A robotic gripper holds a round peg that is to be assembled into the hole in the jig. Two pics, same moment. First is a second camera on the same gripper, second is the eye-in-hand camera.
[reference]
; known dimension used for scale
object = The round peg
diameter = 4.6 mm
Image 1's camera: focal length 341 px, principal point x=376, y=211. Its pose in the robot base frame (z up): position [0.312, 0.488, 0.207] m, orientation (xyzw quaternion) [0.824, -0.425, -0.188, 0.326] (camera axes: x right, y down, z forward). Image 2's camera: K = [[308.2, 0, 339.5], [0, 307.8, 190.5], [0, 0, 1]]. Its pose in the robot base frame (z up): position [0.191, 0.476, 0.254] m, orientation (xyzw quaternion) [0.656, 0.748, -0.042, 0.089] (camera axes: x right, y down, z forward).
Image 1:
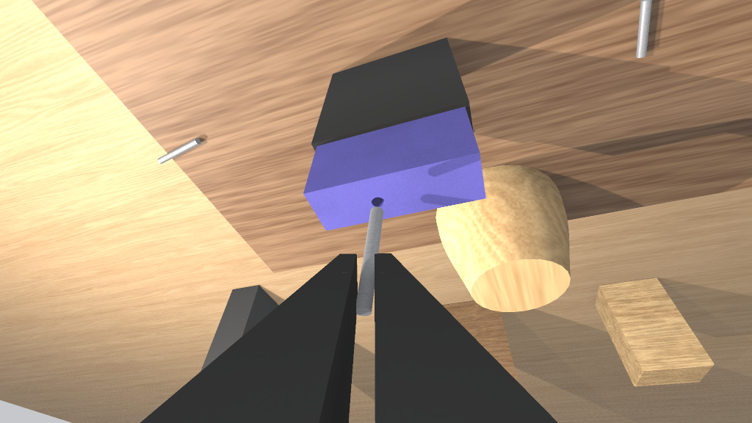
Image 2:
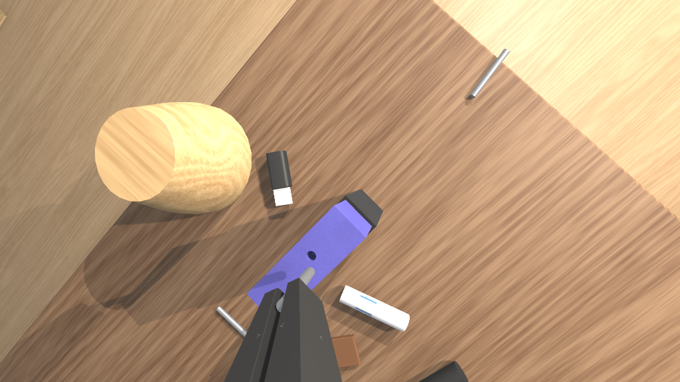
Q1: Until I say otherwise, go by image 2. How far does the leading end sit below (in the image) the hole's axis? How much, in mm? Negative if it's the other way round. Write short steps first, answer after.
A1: Leading end at x=310, y=272, hole at x=311, y=256
Gap along the axis ≈ 10.5 mm
Pushed straight in, it lands at x=316, y=265
Its miss has a component of 9.1 px toward the bottom of the picture
Scale that way ≈ 2.0 px/mm
Offset = 9.1 / 2.0 = 4.6 mm
Answer: 4.6
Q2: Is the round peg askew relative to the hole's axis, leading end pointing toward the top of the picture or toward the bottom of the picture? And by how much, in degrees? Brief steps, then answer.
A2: Leading end at x=310, y=272
10 mm back along its center line: x=304, y=278
If it were straight, that would be at x=303, y=279
The difference has a component of 0.6 px toward the top of the picture
At about 2.3 px/mm, that's 0.6 / 2.3 = 0.3 mm
Its back end leans asin(0.3 / 10) = 2° that way, so its leading end points toward the bottom of the picture
Answer: down, 2°
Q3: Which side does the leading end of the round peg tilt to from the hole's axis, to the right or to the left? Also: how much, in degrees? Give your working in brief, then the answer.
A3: Leading end at x=310, y=272
10 mm back along its center line: x=304, y=278
If it were straight, that would be at x=303, y=279
The difference has a component of 1.3 px to the right
At about 2.25 px/mm, that's 1.3 / 2.25 = 0.6 mm
Its back end leans asin(0.6 / 10) = 3° that way, so its leading end points to the left
Answer: left, 3°
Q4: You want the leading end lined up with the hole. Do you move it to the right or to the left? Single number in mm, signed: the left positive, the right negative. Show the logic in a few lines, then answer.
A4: Leading end at x=310, y=272, hole at x=311, y=256
Gap along the axis ≈ 10.5 mm
Pushed straight in, it lands at x=316, y=265
Its miss has a component of 4.9 px to the right
Scale that way ≈ 1.96 px/mm
Offset = 4.9 / 1.96 = 2.5 mm
Answer: 2.5
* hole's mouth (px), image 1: x=378, y=202
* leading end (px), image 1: x=377, y=211
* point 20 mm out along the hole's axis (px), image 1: x=376, y=241
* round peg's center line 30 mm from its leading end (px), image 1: x=367, y=282
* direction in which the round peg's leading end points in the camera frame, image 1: [0.10, -0.69, 0.72]
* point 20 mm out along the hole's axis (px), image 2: x=298, y=268
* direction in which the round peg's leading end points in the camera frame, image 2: [0.13, -0.03, 0.99]
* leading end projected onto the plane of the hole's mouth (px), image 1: x=377, y=192
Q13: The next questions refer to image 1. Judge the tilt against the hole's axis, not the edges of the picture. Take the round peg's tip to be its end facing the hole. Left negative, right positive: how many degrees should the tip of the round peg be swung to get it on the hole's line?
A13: -4°
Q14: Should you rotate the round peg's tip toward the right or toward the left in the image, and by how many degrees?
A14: Toward the left, 4°
